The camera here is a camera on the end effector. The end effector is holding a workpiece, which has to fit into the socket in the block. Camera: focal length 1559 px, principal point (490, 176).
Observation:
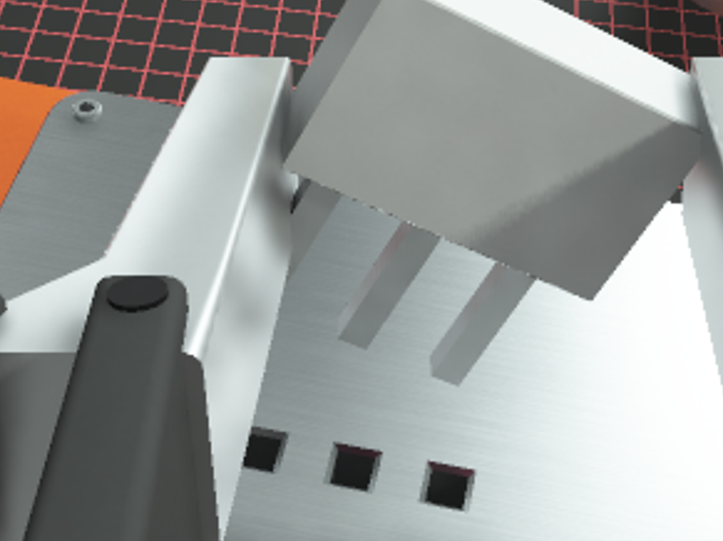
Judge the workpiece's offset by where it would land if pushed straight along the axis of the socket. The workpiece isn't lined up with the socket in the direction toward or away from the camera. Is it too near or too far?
Too far
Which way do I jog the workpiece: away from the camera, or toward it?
toward
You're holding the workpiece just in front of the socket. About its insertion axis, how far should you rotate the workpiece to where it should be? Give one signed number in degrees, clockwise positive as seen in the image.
+8°
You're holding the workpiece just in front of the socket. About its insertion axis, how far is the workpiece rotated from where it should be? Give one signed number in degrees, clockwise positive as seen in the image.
-8°
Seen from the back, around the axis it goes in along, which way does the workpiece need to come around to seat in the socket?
Clockwise
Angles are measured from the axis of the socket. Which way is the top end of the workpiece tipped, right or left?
It's tipped right.
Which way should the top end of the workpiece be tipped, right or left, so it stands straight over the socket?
It should be tipped left.
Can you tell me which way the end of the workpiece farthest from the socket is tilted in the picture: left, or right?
Right
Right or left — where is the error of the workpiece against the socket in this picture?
Left
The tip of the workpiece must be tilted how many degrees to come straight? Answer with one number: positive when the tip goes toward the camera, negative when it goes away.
-14°
